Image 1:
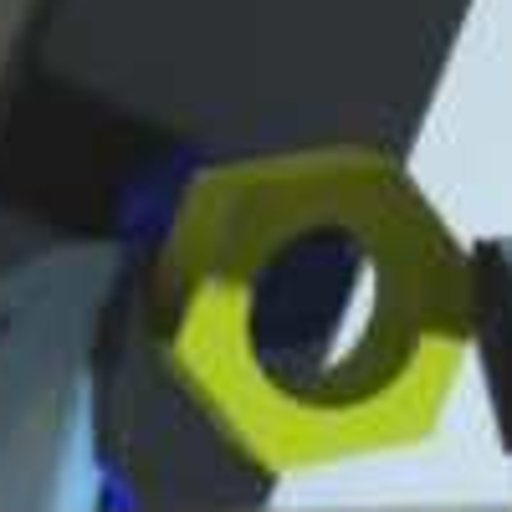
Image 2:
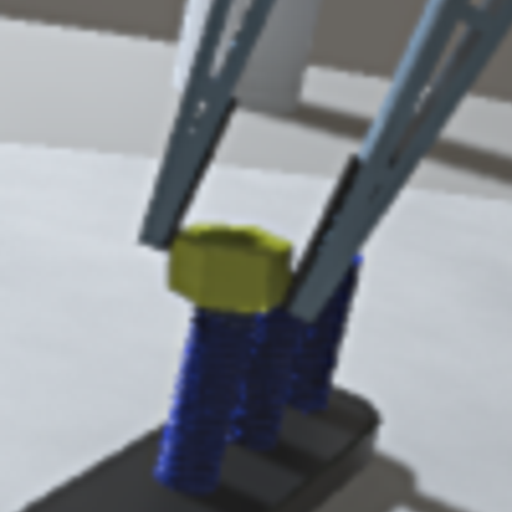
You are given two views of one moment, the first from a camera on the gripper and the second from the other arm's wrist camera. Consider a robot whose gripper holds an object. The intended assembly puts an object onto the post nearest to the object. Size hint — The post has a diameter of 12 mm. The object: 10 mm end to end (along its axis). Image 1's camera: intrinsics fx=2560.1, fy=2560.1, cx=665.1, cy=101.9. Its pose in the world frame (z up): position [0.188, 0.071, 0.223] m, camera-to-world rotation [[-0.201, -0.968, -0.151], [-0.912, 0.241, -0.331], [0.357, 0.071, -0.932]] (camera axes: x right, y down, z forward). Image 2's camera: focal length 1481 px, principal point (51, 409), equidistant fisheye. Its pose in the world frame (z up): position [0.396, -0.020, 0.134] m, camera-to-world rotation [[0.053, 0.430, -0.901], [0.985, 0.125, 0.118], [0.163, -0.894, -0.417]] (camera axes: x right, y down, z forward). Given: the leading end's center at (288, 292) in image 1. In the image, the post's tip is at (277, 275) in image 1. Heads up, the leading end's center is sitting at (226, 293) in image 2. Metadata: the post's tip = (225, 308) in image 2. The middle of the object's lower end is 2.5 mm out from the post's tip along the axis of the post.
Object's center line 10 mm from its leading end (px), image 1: (336, 315)
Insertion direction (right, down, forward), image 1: [-0.36, -0.07, 0.93]
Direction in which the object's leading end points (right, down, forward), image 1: [-0.45, -0.09, 0.89]
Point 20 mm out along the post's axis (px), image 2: (248, 202)
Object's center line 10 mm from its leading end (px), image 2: (232, 239)
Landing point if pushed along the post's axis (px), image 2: (224, 306)
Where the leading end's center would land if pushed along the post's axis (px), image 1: (281, 287)
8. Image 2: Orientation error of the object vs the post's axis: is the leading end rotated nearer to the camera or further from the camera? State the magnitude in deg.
1° nearer
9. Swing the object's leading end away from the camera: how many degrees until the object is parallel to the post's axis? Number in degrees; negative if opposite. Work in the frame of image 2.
1
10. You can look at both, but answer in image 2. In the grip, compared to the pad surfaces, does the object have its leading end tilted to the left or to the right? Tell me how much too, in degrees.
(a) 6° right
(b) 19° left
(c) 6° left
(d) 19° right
d
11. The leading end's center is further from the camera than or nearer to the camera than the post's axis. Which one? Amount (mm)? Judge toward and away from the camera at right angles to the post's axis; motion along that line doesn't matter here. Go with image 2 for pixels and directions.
1 mm further
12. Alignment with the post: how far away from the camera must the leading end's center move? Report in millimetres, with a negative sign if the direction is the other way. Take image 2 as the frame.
-1
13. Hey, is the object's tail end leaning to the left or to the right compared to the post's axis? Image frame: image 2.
Left
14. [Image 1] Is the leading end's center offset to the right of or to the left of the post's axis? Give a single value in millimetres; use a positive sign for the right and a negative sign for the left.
0
